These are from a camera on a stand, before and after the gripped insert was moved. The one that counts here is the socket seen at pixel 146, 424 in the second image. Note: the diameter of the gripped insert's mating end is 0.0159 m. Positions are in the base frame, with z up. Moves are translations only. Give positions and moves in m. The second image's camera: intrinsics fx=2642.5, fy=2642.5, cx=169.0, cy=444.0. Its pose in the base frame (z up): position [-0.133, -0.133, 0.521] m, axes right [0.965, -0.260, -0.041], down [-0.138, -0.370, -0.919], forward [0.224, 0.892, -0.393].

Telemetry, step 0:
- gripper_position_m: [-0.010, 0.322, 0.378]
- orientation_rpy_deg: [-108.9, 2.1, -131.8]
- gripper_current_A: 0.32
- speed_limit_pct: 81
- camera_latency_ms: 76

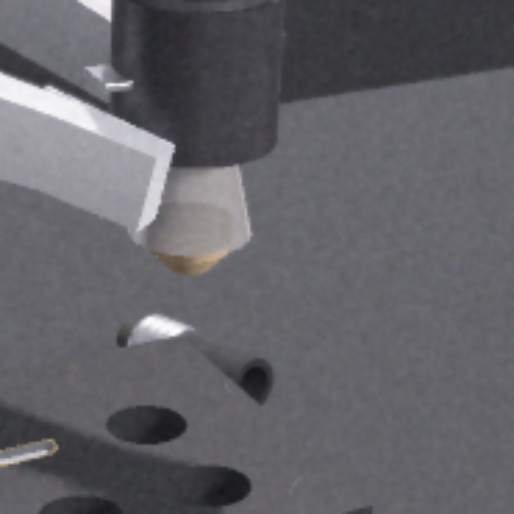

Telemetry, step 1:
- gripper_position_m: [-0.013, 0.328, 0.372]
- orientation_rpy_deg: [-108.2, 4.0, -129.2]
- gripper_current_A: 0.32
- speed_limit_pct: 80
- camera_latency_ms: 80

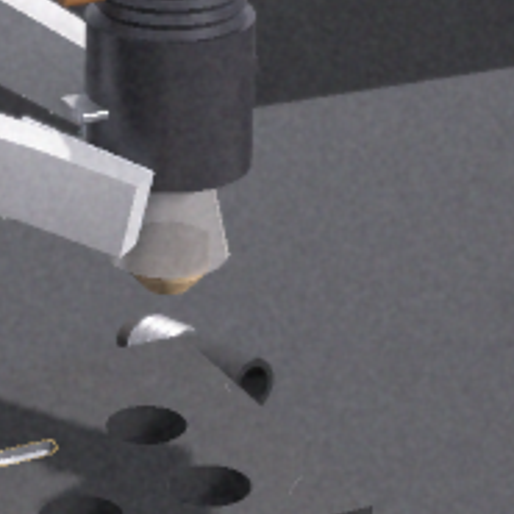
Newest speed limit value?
80%
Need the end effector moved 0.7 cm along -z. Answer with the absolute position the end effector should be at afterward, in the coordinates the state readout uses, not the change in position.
[-0.013, 0.328, 0.365]
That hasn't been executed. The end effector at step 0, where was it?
[-0.010, 0.322, 0.378]
